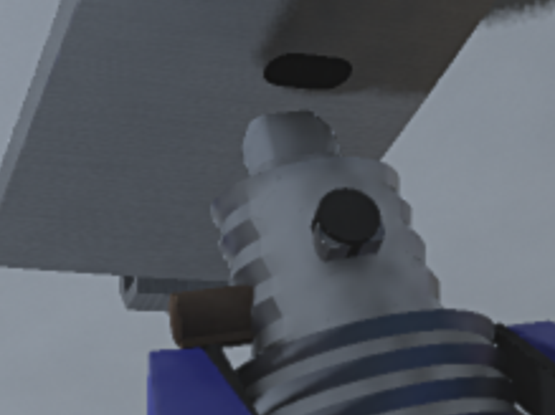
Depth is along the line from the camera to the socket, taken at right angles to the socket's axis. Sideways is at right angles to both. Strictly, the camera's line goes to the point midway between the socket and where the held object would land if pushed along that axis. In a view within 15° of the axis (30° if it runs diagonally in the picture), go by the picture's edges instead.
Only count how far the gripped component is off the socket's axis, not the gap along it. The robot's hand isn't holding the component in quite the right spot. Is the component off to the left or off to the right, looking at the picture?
It's off to the left.
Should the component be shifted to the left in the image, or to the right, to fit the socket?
It should be shifted to the right.
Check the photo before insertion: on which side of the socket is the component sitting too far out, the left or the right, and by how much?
The left, 6.2 mm
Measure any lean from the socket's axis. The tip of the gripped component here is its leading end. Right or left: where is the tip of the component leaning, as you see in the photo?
left
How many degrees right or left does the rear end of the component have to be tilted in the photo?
4° left.
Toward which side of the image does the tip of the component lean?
Left
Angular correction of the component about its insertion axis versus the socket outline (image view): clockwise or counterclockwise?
clockwise
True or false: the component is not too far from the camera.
True
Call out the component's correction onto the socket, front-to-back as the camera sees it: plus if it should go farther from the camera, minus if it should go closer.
+2.6 mm
